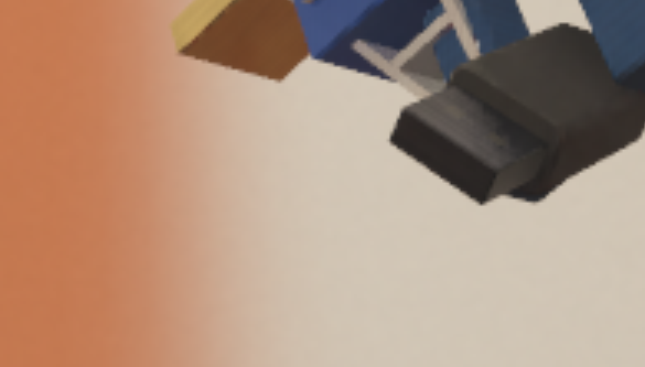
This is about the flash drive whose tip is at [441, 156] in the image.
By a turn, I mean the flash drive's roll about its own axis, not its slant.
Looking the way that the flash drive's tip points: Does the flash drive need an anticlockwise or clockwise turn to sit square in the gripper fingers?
anticlockwise
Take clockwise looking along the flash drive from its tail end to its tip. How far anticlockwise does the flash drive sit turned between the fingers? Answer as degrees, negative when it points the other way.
-23
